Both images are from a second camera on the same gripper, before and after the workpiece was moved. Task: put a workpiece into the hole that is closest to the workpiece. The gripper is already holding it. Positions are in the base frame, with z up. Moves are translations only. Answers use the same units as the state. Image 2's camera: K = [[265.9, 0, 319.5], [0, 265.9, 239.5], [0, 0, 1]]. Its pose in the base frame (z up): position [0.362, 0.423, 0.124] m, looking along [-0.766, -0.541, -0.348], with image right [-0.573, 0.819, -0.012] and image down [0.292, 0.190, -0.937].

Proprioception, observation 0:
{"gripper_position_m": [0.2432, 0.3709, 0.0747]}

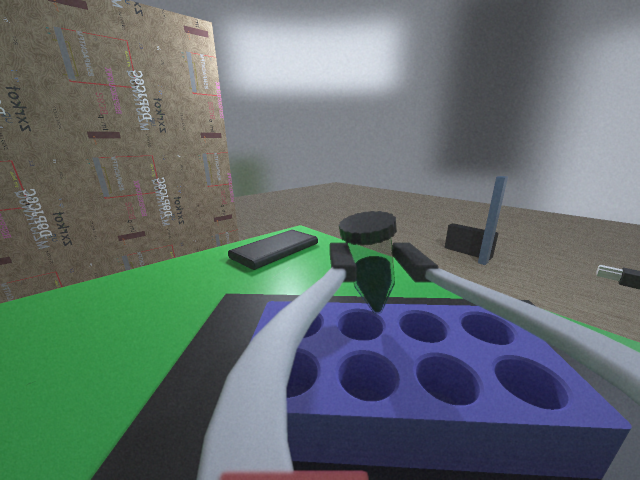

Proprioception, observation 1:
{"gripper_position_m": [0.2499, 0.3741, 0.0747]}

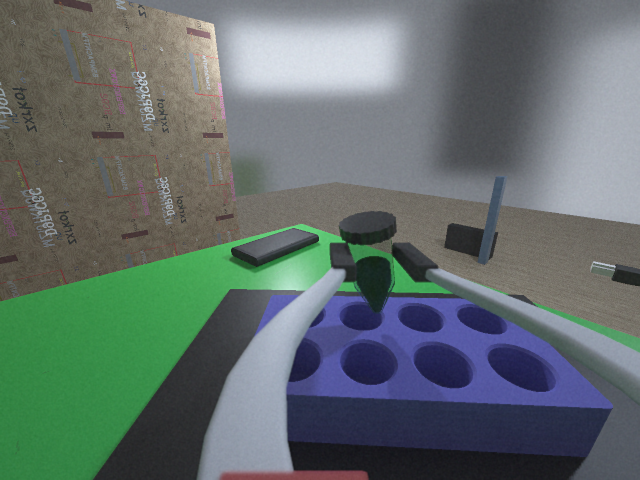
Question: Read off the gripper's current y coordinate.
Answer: 0.3741 m
